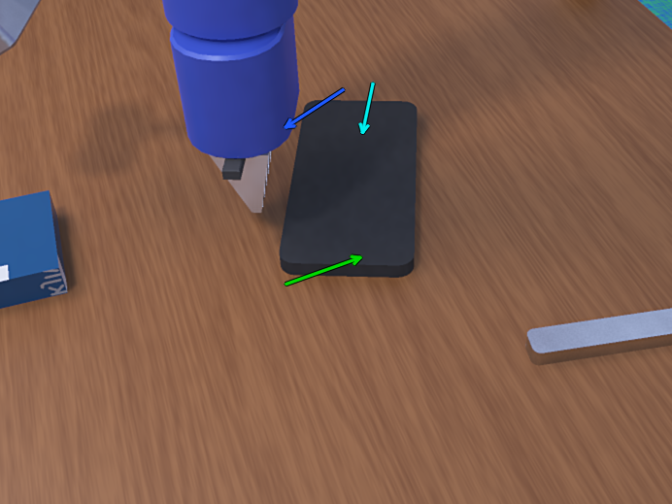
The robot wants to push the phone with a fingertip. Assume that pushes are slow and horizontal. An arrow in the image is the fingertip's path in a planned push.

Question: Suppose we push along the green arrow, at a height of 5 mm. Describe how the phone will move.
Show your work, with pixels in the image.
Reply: The push goes from (286, 284) to (360, 257).
In the image, it goes mostly right.
The center of mass is at (354, 180).
The push's line passes below the center of mass.
Pushing right, below the center of mass, turns it counterclockwise.
Answer: It slides, and turns counterclockwise by about 15° (seen from above).
